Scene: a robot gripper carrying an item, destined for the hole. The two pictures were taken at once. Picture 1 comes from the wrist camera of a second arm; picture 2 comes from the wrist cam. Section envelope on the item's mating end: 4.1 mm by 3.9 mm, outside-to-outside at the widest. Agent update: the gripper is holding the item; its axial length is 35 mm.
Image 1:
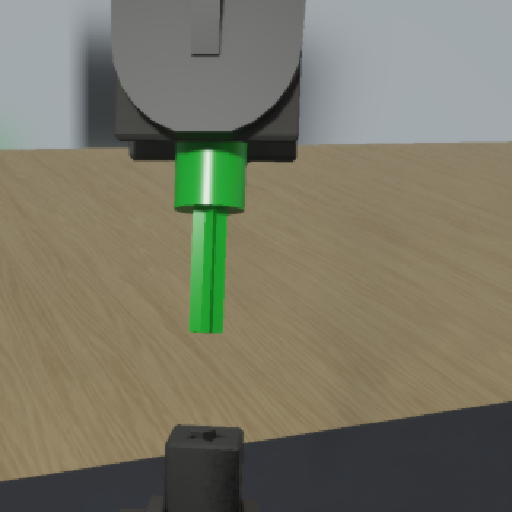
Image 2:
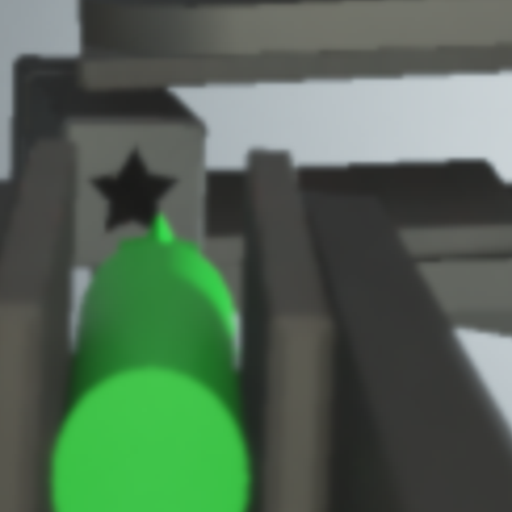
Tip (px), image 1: (204, 332)
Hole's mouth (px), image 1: (205, 434)
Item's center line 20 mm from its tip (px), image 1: (210, 162)
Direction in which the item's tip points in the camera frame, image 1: [-0.04, 1.00, 0.02]
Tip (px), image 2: (158, 254)
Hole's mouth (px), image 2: (133, 194)
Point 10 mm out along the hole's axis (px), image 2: (165, 235)
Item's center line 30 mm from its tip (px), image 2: (151, 437)
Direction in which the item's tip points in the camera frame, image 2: [0.03, -0.01, 1.00]
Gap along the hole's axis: 12.3 mm
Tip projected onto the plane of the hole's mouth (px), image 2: (119, 202)
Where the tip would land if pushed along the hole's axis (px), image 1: (202, 432)
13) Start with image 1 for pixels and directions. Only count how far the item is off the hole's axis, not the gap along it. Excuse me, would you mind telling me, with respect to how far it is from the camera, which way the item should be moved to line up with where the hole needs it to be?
Nearer the camera
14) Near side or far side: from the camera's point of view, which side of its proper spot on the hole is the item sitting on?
Far side
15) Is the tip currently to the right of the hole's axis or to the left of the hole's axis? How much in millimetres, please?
Left, 0.4 mm
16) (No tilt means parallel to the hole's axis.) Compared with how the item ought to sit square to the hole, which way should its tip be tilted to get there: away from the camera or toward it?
Away from the camera
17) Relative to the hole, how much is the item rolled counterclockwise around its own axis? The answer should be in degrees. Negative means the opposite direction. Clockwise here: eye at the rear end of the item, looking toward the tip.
0.0
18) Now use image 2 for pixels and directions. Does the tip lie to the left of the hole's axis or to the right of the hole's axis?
Left
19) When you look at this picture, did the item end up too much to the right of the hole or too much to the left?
left
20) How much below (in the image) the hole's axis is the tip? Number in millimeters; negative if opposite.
0.4
